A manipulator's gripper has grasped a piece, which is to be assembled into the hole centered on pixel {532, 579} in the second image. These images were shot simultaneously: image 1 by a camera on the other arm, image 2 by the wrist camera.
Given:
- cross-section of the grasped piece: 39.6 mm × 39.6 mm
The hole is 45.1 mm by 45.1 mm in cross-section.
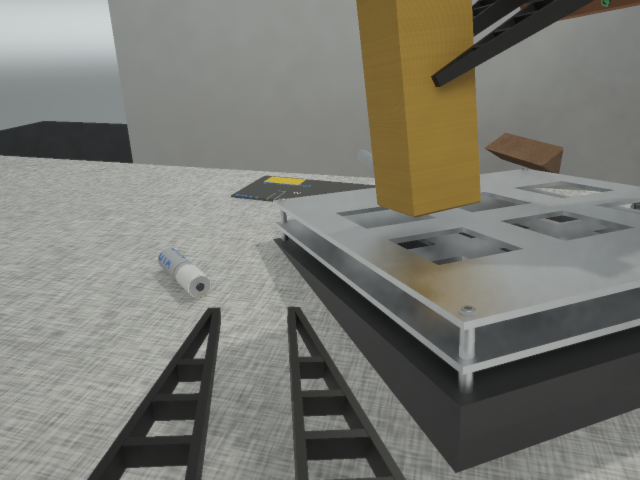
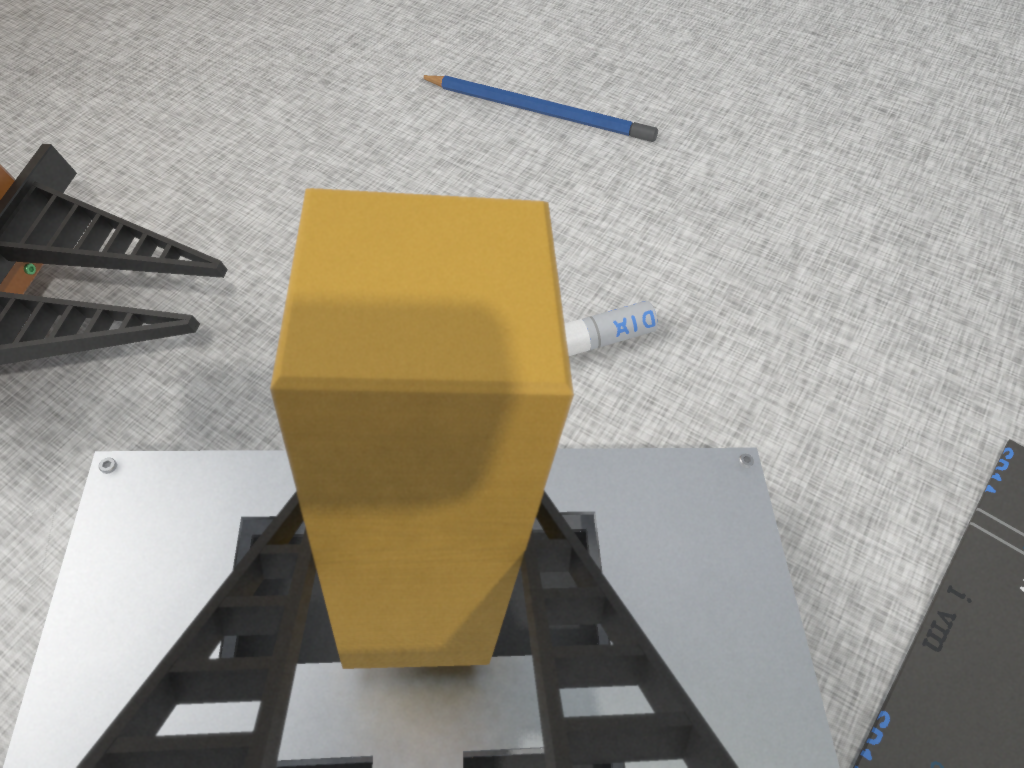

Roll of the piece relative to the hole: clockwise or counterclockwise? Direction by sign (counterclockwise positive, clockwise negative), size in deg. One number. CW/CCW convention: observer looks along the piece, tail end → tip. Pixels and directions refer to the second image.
0
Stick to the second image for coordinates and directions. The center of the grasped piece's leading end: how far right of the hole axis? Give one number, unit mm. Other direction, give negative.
-33.3
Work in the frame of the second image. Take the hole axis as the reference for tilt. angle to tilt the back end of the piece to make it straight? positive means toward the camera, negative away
+4°
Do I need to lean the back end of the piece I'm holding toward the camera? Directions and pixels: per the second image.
Yes.
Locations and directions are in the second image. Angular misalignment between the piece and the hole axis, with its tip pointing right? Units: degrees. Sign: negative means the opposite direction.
-1
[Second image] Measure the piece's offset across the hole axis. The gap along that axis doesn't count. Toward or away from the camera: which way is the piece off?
Toward the camera
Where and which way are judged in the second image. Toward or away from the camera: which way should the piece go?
Away from the camera
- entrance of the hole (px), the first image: (383, 215)
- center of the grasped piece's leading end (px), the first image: (426, 204)
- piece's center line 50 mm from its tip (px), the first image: (419, 109)
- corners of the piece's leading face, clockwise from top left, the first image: (380, 206), (436, 193), (477, 203), (415, 217)
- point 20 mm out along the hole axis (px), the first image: (383, 182)
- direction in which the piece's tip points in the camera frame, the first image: [0.13, 0.95, 0.27]
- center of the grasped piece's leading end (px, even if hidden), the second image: (418, 596)
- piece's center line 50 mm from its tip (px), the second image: (420, 521)
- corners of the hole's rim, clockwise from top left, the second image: (460, 513), (595, 511), (611, 652), (461, 658)
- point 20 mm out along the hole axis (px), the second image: (540, 559)
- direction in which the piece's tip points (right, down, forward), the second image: [-0.12, 0.60, 0.79]
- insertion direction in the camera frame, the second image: [-0.09, 0.54, 0.84]
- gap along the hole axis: 12.0 mm
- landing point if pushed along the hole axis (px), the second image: (419, 608)
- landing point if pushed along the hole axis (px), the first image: (426, 226)
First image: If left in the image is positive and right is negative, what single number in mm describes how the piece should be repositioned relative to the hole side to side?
+24.3 mm
